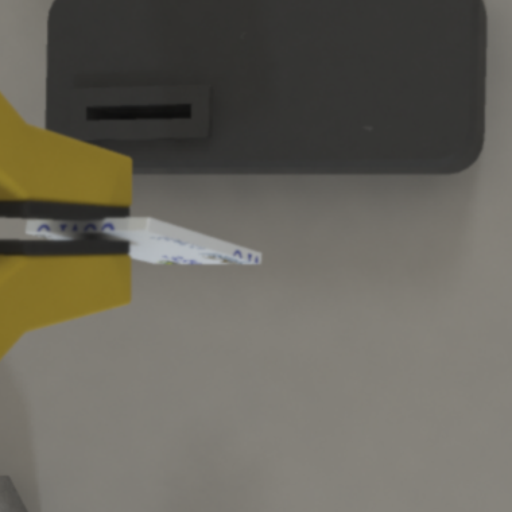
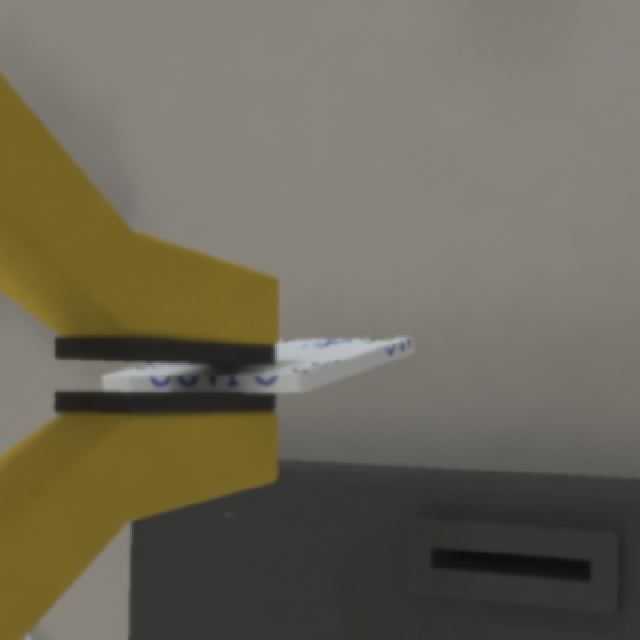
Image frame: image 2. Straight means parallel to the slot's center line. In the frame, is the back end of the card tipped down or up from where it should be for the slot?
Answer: down

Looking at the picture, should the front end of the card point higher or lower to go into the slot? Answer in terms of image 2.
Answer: lower

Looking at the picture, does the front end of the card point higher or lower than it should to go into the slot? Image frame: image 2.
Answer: higher

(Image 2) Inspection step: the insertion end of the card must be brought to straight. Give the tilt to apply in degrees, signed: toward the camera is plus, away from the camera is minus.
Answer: 7°

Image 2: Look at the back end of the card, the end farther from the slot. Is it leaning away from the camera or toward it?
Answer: Toward it

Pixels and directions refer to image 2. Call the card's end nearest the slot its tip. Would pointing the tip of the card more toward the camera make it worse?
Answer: No

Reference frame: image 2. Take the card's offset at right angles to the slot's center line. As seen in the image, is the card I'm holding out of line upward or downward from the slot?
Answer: upward

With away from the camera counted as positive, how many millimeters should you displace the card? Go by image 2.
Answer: -18.2 mm

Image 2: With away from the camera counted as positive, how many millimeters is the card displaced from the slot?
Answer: 18.2 mm
